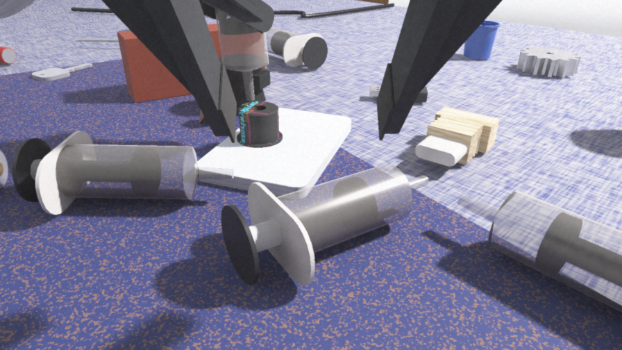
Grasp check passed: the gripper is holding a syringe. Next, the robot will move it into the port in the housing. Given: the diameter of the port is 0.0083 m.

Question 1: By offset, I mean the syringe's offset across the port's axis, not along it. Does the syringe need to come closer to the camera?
Yes.
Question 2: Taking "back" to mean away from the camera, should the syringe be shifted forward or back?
forward
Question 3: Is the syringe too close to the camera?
No.
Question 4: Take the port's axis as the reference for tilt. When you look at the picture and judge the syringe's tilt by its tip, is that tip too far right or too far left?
The tip is too far right.
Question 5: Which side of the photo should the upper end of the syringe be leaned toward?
The right.
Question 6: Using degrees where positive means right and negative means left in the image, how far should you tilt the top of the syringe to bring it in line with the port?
4°
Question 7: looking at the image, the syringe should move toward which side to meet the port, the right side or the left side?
the right side
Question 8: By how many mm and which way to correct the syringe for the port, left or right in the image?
4 mm right
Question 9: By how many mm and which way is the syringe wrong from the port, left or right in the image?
4 mm left
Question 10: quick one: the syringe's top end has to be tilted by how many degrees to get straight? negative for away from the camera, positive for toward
+4°
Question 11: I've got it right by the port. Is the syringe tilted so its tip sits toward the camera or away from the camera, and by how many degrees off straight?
Tip toward the camera, 4°
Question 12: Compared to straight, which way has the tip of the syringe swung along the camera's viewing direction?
Toward the camera
